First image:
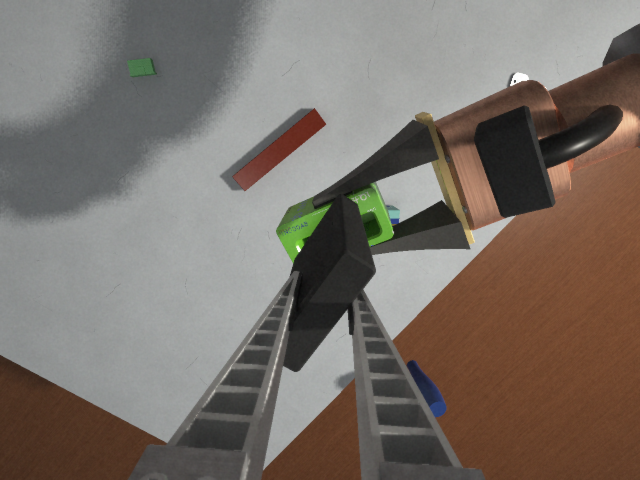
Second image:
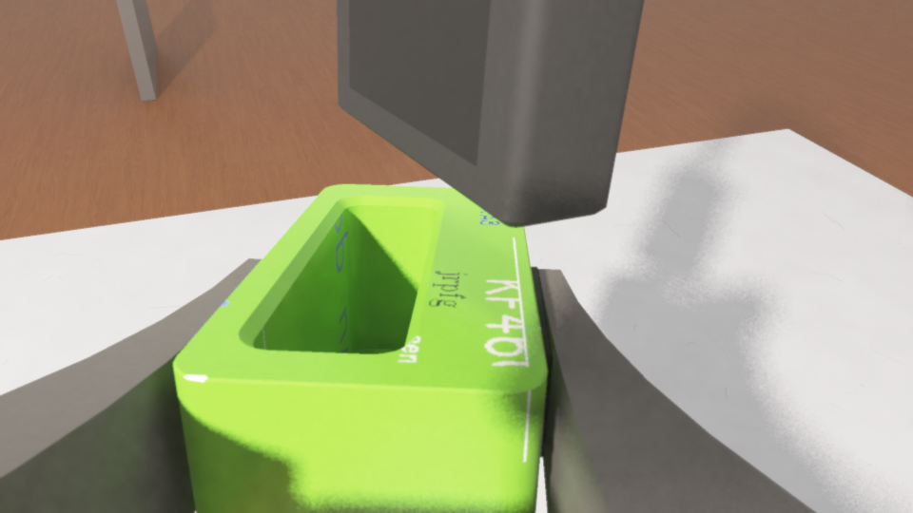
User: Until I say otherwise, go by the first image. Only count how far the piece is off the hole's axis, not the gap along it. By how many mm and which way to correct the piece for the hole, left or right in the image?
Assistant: 8.6 mm right

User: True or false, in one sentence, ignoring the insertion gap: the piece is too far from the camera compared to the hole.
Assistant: False, it is not too far from the camera.

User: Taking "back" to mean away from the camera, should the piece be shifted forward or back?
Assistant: back

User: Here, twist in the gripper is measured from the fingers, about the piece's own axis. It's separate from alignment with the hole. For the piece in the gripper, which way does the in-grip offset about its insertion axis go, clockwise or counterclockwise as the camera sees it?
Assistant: clockwise

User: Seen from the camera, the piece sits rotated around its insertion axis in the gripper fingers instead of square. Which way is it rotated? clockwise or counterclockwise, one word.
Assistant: clockwise

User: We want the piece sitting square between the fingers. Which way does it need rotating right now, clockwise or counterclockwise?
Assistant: It needs rotating counterclockwise, by 30°.

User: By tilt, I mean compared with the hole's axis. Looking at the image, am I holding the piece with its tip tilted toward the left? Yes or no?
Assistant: Yes

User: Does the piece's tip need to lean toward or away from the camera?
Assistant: It needs to lean toward the camera.

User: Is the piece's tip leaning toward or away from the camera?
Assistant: It's leaning away from the camera.

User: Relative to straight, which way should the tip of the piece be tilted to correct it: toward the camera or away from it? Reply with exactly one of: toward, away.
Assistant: toward

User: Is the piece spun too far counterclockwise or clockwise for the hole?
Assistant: Counterclockwise

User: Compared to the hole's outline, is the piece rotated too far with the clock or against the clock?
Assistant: against

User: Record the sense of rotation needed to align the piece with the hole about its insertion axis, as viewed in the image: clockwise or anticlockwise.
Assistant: clockwise
